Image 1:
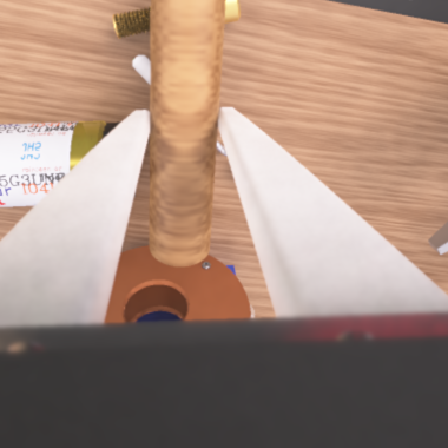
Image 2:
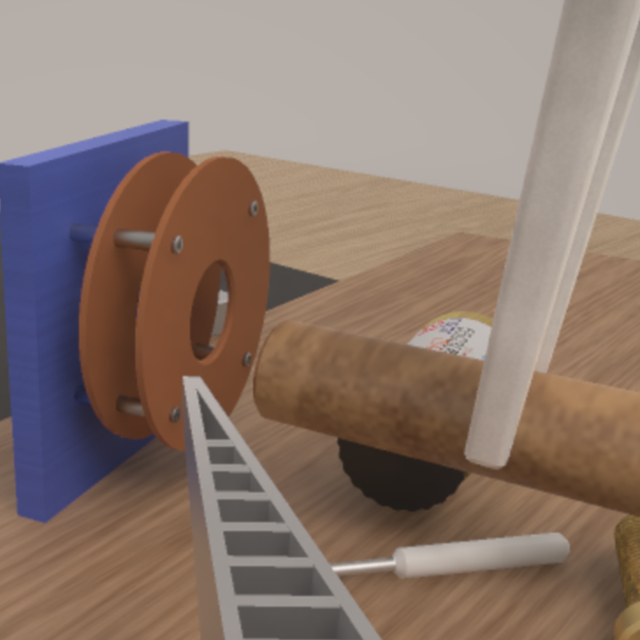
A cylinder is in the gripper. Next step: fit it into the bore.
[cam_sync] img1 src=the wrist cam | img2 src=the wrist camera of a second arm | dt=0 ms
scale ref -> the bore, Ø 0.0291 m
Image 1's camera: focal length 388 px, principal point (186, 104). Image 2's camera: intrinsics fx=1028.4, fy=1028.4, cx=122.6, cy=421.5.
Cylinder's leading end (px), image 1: (179, 247)
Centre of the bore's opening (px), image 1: (155, 305)
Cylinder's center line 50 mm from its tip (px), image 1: (183, 148)
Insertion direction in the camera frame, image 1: [0.02, 0.94, 0.34]
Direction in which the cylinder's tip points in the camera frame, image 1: [-0.04, 0.95, 0.31]
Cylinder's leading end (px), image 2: (273, 368)
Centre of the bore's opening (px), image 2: (213, 312)
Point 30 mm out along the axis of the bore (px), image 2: (311, 328)
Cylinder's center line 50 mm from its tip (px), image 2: (453, 411)
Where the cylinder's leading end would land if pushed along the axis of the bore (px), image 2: (194, 354)
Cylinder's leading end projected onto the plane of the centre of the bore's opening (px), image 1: (181, 288)

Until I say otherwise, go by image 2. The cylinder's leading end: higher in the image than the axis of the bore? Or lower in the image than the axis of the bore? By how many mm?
Lower, 12.7 mm

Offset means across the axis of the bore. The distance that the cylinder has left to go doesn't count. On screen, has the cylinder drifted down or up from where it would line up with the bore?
Down

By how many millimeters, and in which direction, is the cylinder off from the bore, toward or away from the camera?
7.8 mm toward the camera

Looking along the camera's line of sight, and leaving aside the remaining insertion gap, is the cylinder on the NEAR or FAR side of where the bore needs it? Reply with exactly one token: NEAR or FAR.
NEAR

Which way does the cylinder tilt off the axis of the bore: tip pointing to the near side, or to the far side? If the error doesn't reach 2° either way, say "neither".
Far side

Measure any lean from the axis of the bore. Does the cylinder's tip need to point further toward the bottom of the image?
Yes

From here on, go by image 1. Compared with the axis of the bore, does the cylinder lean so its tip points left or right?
Left

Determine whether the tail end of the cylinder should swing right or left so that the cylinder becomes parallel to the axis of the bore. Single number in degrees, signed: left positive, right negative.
3
